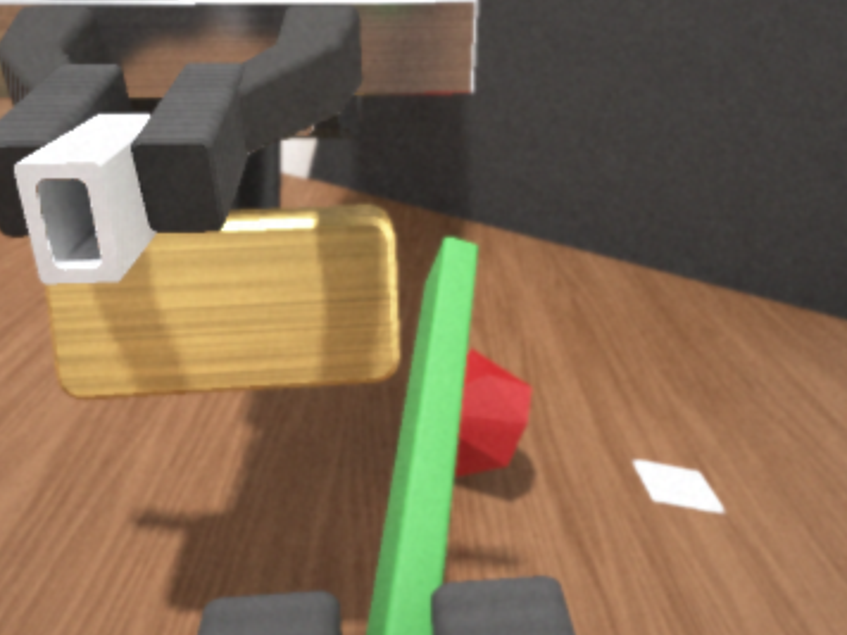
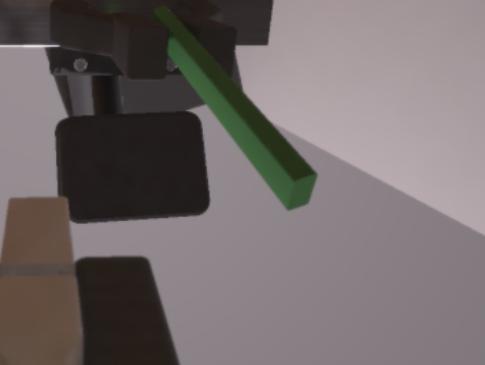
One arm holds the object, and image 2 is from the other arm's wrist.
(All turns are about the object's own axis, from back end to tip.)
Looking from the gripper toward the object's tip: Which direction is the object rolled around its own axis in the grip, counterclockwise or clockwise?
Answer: Clockwise
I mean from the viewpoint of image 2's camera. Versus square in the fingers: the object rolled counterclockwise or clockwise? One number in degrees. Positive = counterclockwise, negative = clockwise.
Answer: 14
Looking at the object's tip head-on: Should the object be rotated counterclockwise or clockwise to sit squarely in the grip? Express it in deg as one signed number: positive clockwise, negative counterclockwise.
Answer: 14
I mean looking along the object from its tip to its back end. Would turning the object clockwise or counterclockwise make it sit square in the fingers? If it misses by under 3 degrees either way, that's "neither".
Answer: Clockwise
